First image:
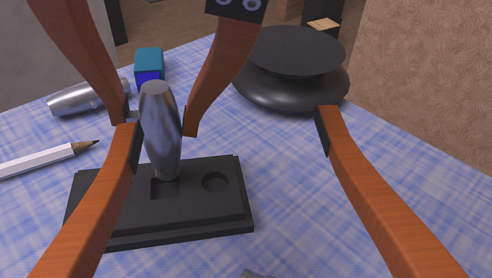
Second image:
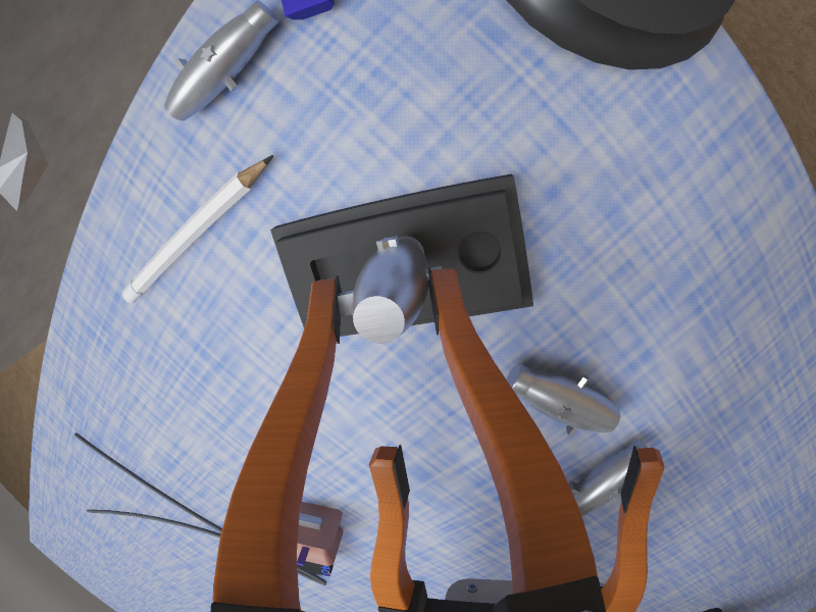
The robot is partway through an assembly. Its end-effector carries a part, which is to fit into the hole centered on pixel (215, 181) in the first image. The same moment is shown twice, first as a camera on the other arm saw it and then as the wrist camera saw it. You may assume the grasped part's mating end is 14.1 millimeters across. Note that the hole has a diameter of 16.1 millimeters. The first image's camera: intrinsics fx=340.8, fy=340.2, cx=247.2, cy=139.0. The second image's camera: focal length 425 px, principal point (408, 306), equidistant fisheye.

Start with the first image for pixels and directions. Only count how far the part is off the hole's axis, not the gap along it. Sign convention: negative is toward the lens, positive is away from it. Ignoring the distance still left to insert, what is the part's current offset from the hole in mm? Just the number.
7.2
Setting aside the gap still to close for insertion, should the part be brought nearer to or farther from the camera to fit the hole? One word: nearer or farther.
nearer
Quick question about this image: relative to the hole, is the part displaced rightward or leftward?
It's displaced leftward.
